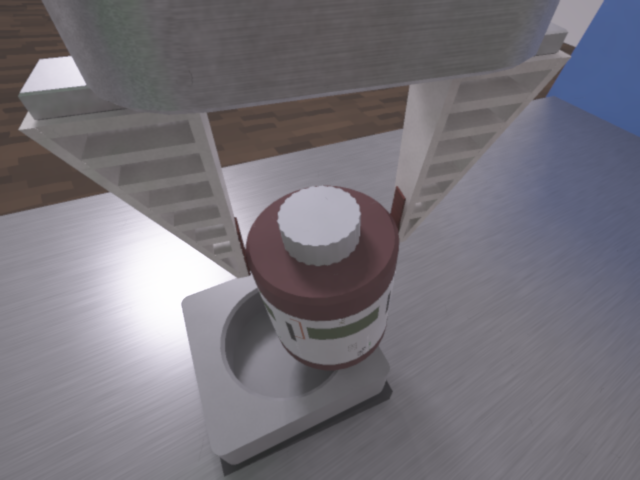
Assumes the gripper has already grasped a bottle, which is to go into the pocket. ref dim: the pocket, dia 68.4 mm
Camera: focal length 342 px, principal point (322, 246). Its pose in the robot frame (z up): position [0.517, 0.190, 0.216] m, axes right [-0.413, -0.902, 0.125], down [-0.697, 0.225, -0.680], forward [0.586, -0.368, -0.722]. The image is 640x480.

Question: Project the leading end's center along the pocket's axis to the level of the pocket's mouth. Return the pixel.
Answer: (330, 319)

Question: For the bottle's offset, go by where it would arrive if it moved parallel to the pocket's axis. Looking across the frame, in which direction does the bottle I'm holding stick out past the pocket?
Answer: To the right.

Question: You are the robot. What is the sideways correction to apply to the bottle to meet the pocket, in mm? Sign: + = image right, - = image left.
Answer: -26.4 mm

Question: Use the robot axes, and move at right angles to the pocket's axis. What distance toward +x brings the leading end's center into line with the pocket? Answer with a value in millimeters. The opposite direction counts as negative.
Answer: 3.0

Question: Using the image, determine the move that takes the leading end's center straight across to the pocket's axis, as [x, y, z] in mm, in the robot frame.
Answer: [3.0, 26.5, -4.1]

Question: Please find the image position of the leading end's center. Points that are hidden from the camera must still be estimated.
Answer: (330, 316)

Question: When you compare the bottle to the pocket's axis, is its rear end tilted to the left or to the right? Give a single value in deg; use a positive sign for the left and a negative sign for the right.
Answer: 4

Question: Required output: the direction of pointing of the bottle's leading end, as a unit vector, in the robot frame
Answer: [-0.01, -0.21, -0.98]

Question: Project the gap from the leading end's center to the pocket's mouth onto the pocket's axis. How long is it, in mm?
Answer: 4.0 mm

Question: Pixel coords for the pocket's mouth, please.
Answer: (285, 333)

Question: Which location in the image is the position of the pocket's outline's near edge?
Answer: (288, 396)

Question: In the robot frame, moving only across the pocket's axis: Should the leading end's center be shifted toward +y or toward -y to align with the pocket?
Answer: +y

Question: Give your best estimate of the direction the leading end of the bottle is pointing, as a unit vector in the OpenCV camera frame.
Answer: [0.07, 0.62, 0.78]

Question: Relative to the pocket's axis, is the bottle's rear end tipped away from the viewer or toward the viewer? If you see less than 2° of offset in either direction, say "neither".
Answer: neither

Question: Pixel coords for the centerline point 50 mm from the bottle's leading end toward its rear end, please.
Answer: (324, 265)

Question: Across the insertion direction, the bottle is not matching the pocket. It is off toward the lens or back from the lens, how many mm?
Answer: Back from the lens, 5.3 mm.

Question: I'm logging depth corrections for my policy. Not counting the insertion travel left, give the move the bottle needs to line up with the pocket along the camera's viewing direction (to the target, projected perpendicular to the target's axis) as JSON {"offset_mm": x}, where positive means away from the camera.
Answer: {"offset_mm": -5.3}

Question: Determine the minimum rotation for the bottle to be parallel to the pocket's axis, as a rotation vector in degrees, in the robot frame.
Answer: [4, 0, 0]
